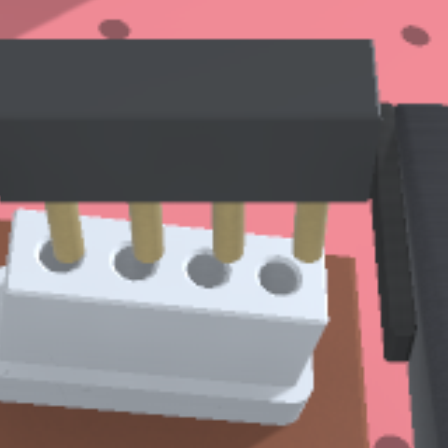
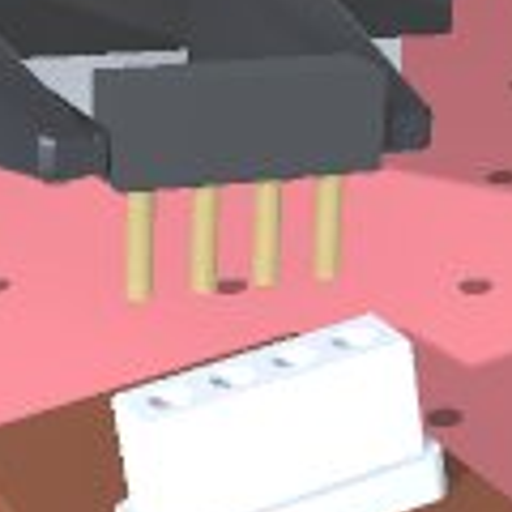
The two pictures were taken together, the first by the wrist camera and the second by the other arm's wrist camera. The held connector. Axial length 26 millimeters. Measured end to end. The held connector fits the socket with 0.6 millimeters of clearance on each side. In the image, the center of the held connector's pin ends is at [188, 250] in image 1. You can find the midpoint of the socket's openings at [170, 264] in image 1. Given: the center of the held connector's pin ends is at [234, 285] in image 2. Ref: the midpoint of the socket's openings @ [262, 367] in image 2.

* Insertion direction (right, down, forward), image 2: [0.11, 0.92, 0.39]
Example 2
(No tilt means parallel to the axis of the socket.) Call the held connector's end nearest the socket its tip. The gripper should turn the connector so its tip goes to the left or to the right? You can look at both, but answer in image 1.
So the tip goes to the left.
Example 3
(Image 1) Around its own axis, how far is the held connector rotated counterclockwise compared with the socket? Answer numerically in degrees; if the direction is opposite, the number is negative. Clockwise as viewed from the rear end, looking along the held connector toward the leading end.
0
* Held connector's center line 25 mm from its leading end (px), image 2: [241, 81]
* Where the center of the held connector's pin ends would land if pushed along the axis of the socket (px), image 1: [173, 298]
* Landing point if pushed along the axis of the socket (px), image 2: [245, 356]
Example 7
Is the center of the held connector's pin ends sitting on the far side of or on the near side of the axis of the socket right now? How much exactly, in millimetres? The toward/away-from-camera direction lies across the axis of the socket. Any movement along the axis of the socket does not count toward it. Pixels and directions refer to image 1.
Near side, 4 mm
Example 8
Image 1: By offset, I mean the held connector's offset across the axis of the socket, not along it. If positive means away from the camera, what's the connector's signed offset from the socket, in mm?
-4 mm
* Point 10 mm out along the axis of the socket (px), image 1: [186, 212]
